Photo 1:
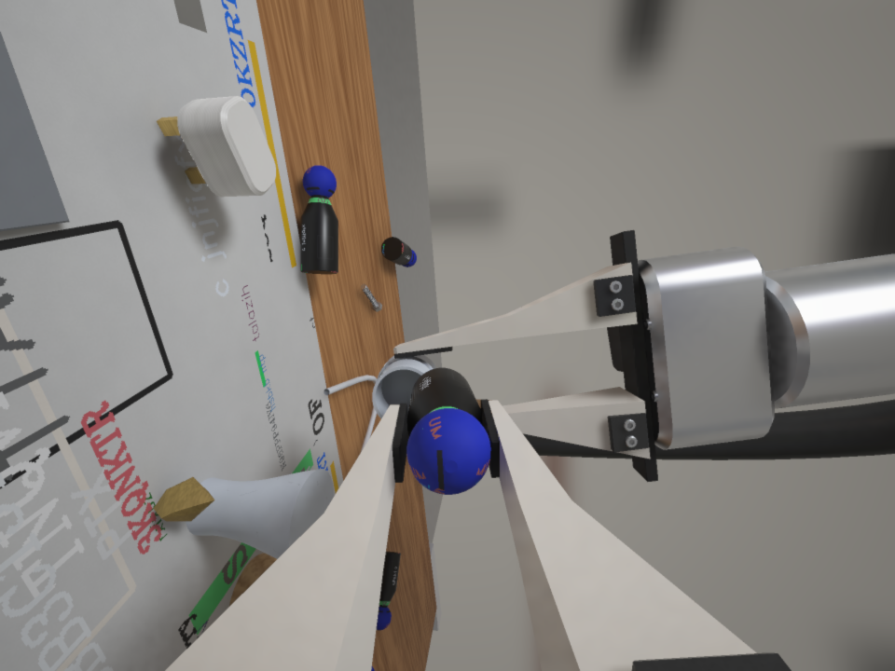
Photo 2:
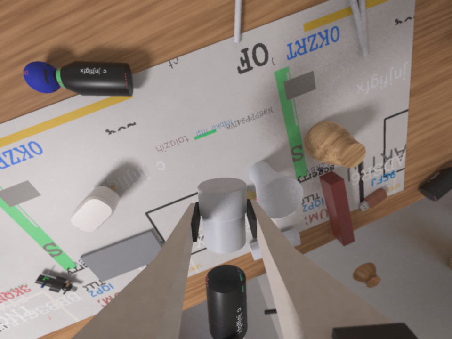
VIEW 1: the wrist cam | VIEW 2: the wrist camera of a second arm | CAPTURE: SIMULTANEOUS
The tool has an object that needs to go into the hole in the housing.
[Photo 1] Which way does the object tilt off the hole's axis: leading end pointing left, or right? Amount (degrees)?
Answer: left, 1°

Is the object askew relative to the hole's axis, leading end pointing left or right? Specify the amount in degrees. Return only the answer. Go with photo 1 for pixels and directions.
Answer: left, 1°

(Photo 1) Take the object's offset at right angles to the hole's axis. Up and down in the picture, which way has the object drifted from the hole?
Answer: Up

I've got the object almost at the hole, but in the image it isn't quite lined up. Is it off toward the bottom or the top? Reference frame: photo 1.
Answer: top
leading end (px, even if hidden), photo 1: (441, 397)
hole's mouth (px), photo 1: (403, 397)
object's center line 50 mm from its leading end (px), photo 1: (446, 435)
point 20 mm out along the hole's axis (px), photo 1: (399, 409)
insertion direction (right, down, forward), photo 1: [-0.02, -0.10, 1.00]
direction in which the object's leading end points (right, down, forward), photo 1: [-0.05, -0.09, 1.00]
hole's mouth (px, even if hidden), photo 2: (225, 240)
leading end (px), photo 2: (225, 276)
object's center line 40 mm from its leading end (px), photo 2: (228, 329)
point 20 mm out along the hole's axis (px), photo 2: (226, 265)
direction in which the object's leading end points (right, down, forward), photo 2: [-0.05, -0.98, -0.21]
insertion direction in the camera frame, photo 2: [-0.05, -0.97, -0.23]
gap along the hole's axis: 0.0146 m
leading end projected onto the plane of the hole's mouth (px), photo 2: (224, 256)
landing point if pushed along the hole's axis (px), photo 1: (441, 389)
